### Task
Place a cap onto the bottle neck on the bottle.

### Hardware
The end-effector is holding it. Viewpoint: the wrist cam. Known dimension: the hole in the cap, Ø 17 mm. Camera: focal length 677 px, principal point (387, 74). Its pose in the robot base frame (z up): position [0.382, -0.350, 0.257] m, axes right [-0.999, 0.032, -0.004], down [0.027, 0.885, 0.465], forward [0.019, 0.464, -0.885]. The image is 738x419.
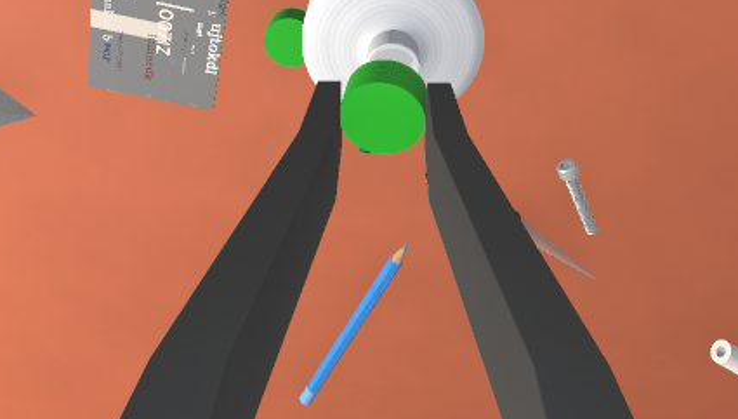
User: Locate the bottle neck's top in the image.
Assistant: (393, 68)

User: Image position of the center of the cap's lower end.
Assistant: (386, 94)

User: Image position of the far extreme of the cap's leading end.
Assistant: (387, 128)

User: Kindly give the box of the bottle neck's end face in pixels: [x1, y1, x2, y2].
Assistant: [365, 43, 420, 92]

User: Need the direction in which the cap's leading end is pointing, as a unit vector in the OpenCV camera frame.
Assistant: [0.11, -0.53, 0.84]

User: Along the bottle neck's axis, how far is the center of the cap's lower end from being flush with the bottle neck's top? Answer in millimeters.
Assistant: 13.9 mm

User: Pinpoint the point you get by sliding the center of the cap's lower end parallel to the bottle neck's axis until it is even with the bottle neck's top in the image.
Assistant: (387, 70)

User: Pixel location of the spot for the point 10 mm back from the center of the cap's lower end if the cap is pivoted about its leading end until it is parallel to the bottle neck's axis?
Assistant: (386, 114)

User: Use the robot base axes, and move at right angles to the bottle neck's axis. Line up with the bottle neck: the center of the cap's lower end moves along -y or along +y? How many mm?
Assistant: 0.4 mm -y

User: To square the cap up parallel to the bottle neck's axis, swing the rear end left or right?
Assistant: right

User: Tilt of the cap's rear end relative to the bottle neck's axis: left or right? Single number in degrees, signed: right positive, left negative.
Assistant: -6.2

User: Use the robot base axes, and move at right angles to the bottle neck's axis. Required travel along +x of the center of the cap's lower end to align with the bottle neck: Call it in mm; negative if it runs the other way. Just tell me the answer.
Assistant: -1.7

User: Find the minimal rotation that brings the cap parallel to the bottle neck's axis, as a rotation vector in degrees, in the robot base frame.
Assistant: [4, -6, 0]
